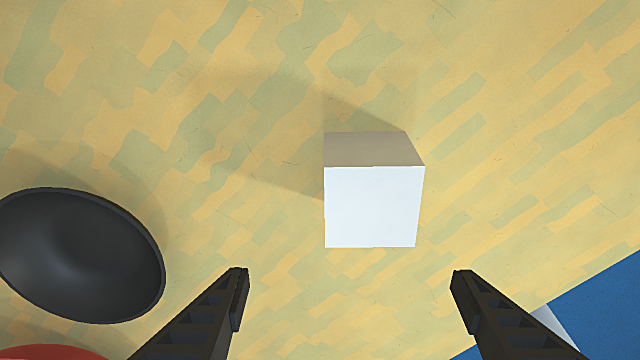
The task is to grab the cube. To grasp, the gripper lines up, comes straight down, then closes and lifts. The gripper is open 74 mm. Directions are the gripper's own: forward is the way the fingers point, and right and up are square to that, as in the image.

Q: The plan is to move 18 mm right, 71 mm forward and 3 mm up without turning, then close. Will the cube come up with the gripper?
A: Yes.

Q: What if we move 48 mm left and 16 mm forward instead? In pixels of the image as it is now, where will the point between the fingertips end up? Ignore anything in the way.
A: (230, 249)

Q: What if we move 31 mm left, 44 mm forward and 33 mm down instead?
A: (281, 266)
